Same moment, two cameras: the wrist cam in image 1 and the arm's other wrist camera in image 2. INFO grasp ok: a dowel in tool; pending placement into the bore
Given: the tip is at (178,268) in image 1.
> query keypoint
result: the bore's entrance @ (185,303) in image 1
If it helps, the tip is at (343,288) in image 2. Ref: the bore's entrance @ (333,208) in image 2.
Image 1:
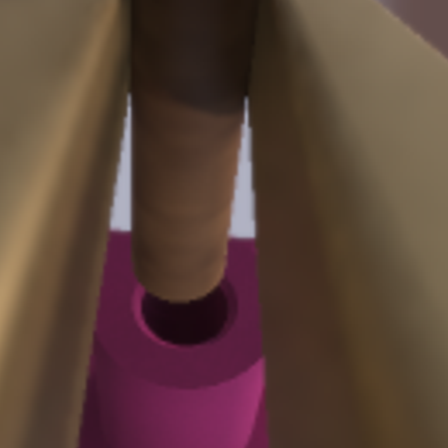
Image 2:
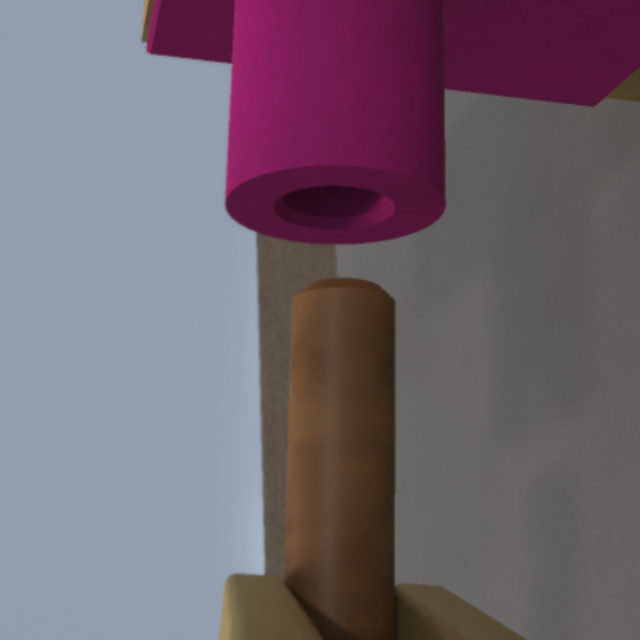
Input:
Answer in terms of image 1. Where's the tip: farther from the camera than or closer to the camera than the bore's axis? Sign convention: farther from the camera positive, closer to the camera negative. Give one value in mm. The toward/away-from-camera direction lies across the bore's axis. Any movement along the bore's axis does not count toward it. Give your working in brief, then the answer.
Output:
Image 1: tip at (178,268), bore at (185,303)
Image 2: tip at (343,288), bore at (333,208)
Let g be the gap along the axis, d the offset away from image 1's camera, and s the offset to the right in image 1
s ≈ -1.3 mm
In image 1 it looks 4.5 mm out along the axis: 0.5 g + 0.87 d + 0.01 s = 4.5
In image 2 it looks 9.3 mm out along the axis: 0.93 g + 0.35 d - 0.1 s = 9.3
Solving: g = 10.1 mm, d = -0.6 mm
So: -0.6
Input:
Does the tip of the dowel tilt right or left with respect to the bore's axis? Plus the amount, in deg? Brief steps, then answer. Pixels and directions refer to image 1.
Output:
Tip at (178,268)
30 mm back along its center line: (187,116)
If it were straight, that would be at (187,116)
The difference has a component of 0.0 px left
At about 9.6 px/mm, that's 0.0 / 9.6 = 0.0 mm
Its back end leans asin(0.0 / 30) = 0° that way
So: 0 degrees
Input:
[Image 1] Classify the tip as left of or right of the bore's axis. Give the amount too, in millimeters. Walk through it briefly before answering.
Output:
Tip at (178,268), bore at (185,303)
Gap along the axis ≈ 10.0 mm
Pushed straight in, it lands at (175,306)
Its miss has a component of 9.2 px left
Scale that way ≈ 7.35 px/mm
Offset = 9.2 / 7.35 = 1.3 mm
So: 1.3 mm left
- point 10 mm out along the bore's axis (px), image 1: (188,265)
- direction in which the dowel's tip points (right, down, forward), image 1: [-0.08, 0.74, 0.67]
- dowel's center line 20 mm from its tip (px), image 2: (340,461)
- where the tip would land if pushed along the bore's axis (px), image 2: (345,208)
